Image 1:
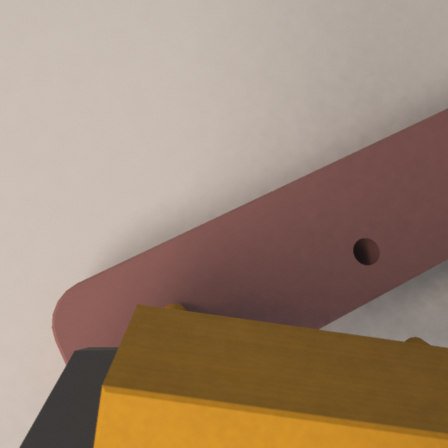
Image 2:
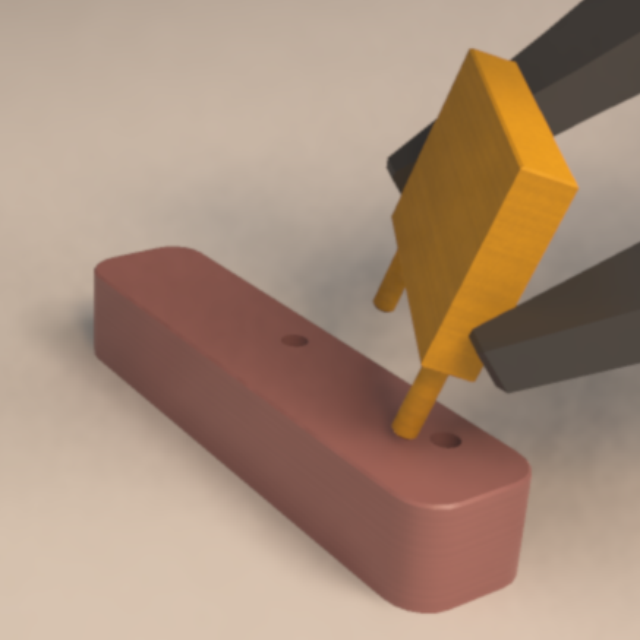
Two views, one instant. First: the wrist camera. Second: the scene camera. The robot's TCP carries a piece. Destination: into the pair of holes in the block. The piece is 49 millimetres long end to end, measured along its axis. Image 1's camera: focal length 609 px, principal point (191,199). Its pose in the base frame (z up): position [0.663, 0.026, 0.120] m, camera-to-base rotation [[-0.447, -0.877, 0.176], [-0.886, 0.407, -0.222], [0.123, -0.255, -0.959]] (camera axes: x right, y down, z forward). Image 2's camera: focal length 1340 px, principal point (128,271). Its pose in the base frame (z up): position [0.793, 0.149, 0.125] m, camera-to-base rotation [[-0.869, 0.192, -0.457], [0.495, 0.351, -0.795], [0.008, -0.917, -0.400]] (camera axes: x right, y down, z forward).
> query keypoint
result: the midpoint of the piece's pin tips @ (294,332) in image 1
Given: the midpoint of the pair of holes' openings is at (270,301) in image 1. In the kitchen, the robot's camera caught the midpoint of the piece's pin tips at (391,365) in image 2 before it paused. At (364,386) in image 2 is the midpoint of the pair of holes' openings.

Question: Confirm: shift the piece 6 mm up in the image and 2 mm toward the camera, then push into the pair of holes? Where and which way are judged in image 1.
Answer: No. Tilt the piece's rear end 14° up in the image and 11° away from the camera, pivoting on its leading end. Roll it 34° counterclockwise, as seen from its rear end. Then make that move, and slide it straight in.
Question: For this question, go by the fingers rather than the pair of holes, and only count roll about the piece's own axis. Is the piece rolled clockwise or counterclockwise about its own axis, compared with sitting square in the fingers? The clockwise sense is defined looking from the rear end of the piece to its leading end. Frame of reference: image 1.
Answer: Clockwise
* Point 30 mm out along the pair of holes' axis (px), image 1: (331,278)
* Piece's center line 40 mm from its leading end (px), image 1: (363,434)
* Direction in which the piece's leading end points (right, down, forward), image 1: [0.00, -0.03, 1.00]
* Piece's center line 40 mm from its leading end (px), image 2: (493,160)
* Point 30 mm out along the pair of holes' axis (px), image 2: (379,219)
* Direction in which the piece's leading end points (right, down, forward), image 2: [-0.30, 0.83, 0.47]
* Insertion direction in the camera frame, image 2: [-0.01, 0.92, 0.40]
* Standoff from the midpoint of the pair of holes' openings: 2 mm
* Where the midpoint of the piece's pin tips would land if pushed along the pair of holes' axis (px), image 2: (390,377)
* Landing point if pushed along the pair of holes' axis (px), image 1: (290,332)
